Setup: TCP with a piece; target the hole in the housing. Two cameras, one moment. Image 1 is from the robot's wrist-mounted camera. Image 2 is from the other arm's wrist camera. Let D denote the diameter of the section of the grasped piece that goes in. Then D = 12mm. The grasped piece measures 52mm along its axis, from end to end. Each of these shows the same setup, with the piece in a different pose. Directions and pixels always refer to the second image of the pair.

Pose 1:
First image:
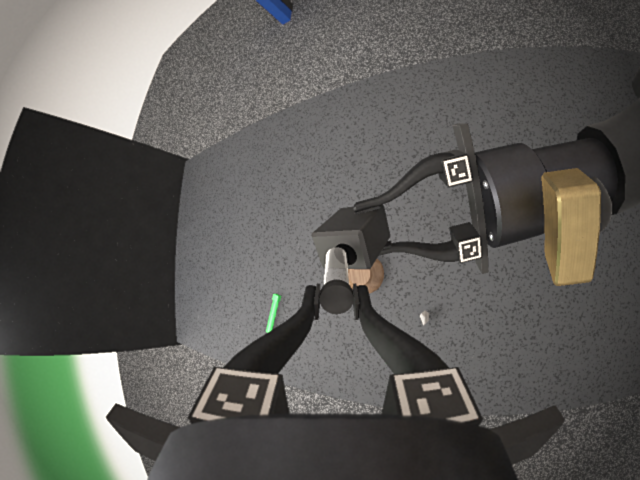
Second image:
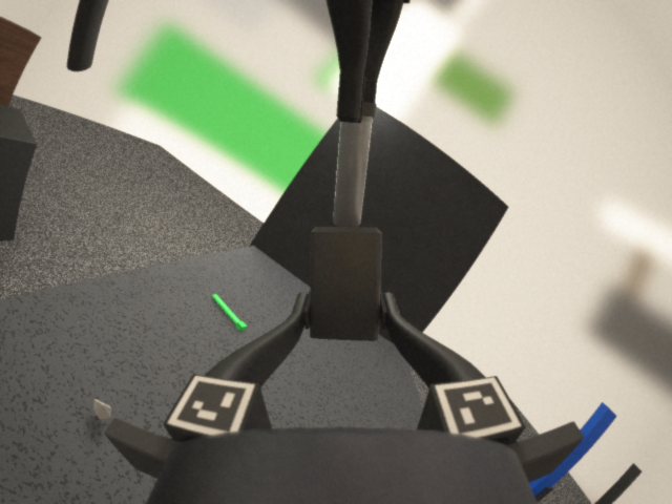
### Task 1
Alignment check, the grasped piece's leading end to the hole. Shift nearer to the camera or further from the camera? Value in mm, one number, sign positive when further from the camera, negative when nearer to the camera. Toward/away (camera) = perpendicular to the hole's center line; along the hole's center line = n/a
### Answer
-5
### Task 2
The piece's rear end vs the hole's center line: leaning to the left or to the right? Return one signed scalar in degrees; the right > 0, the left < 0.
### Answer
4
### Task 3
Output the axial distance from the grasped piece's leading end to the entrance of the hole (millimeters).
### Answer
3 mm

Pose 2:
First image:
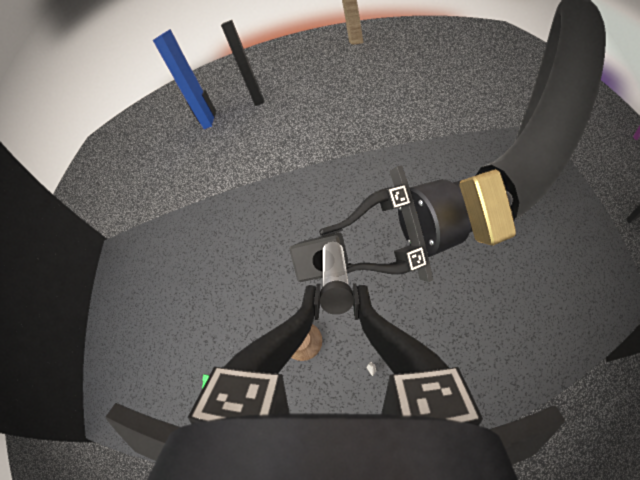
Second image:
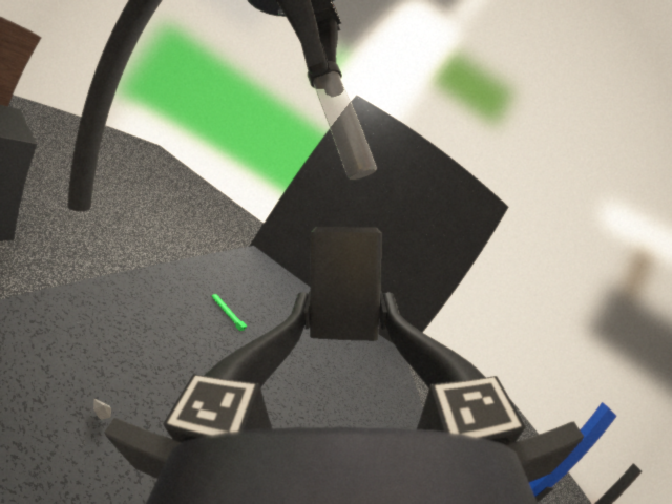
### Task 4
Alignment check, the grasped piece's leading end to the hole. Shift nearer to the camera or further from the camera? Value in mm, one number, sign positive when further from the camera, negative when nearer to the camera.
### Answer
11
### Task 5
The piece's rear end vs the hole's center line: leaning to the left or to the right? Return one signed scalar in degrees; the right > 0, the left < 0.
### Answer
-19
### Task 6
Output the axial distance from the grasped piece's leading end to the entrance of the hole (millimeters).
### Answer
21 mm
